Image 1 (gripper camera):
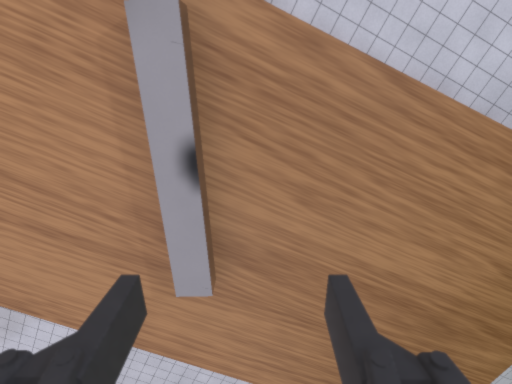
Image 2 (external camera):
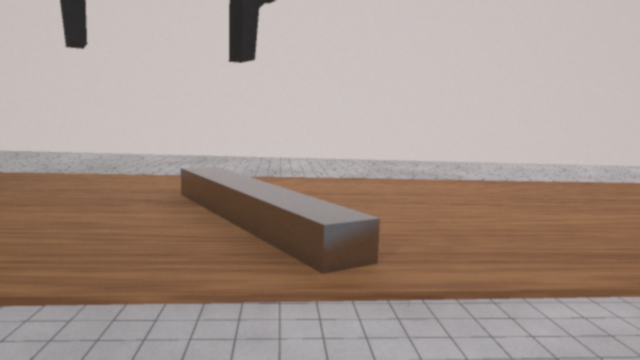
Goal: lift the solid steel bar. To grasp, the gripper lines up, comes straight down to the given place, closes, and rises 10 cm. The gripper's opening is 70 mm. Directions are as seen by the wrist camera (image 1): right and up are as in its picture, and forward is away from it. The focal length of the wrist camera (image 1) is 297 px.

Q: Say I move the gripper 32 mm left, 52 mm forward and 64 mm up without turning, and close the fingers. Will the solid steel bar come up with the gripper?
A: Yes.

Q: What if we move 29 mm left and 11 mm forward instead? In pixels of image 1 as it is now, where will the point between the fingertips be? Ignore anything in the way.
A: (167, 286)

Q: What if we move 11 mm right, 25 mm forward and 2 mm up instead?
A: (262, 272)

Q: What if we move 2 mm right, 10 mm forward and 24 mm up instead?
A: (240, 230)

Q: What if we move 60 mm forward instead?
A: (241, 259)
